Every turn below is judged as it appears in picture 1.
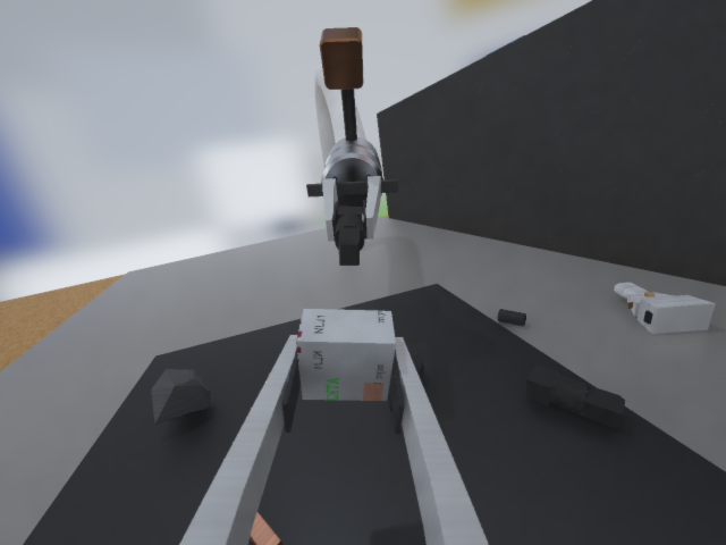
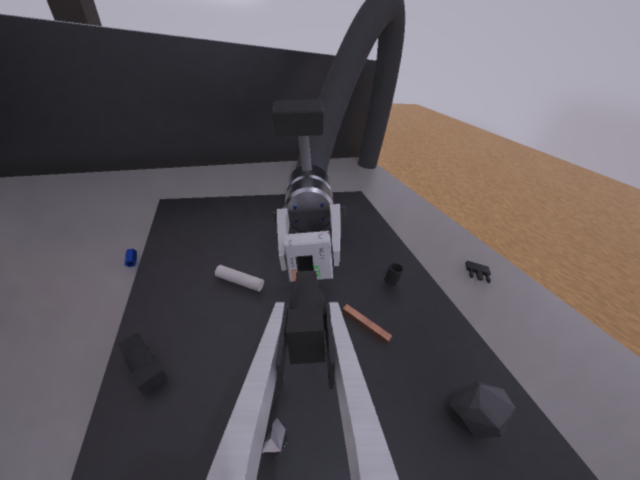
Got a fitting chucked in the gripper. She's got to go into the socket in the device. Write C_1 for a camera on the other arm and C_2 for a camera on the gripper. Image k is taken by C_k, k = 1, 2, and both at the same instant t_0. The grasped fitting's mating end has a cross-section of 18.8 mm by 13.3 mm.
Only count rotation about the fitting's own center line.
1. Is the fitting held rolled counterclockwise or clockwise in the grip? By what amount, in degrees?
clockwise, 4°
